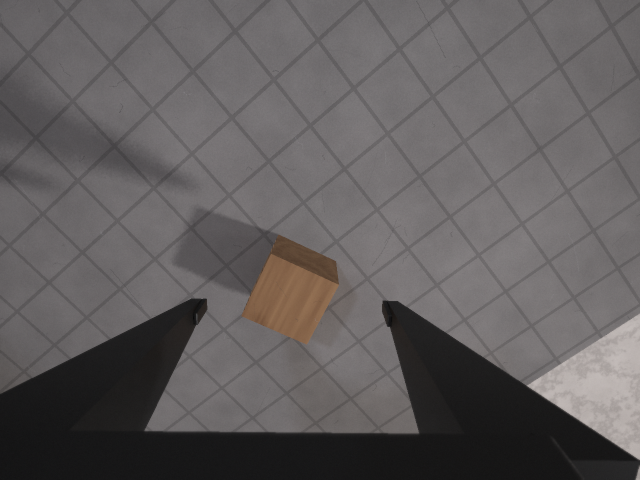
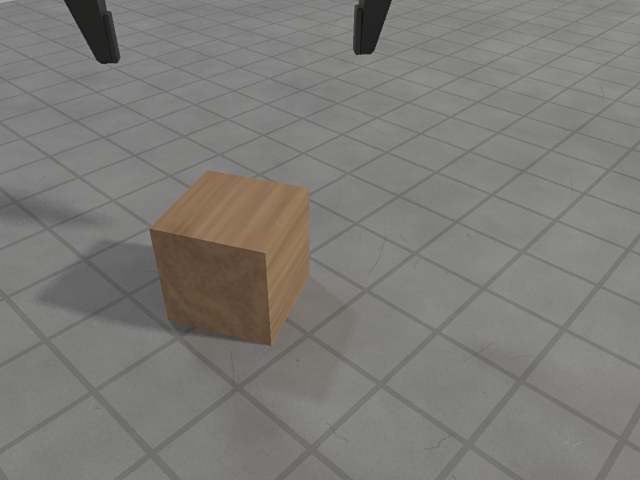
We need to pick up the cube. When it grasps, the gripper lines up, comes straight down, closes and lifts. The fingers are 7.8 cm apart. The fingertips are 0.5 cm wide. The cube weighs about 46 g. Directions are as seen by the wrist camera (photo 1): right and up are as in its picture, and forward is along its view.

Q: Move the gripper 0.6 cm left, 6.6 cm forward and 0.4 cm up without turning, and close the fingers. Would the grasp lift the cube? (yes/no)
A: yes
